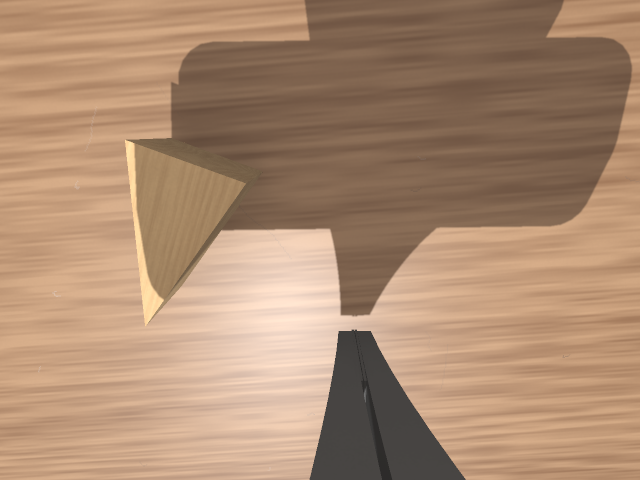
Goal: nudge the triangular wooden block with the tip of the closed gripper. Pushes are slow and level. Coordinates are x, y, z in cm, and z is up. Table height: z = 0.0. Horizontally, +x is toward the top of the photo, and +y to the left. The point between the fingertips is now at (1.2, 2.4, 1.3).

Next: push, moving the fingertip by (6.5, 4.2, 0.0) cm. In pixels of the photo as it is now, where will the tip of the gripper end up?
(234, 169)

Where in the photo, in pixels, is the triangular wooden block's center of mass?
(190, 210)

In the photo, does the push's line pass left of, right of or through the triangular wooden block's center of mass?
Right of it

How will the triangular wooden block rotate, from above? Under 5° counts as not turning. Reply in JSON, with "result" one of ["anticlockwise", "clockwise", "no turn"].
{"result": "anticlockwise"}

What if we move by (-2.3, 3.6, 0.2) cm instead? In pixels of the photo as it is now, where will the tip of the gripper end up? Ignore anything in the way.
(262, 392)

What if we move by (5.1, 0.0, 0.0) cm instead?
(358, 211)

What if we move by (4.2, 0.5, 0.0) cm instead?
(344, 235)

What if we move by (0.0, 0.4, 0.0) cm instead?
(344, 339)

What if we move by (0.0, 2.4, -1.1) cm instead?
(293, 324)

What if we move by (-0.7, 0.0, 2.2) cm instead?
(359, 393)
